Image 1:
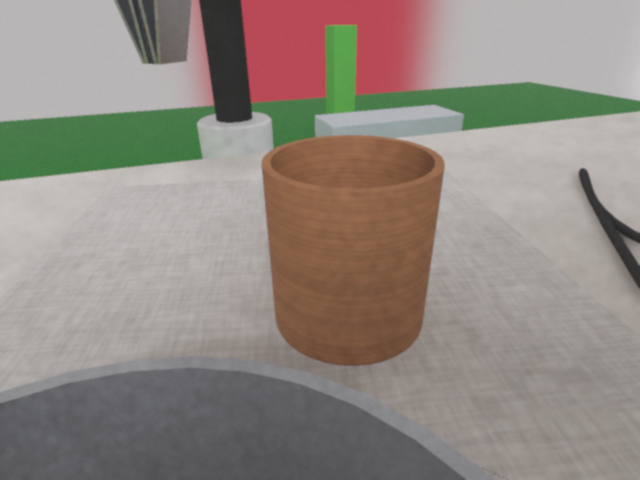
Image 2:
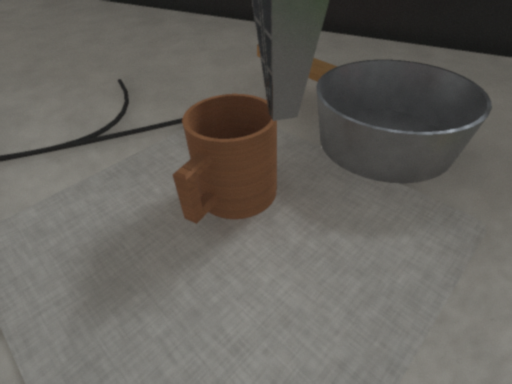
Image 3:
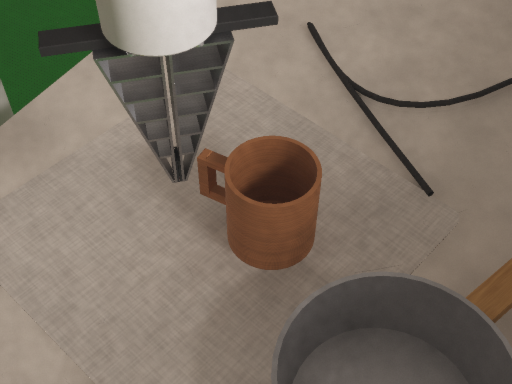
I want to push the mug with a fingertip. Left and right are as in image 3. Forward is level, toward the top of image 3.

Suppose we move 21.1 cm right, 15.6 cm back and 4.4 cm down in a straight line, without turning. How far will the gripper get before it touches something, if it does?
All the way
